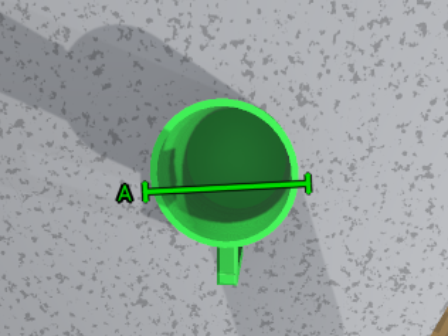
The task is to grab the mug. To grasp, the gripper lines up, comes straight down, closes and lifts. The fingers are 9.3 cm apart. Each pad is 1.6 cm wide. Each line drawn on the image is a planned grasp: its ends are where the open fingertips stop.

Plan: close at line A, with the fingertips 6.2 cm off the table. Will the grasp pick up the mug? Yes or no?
Yes
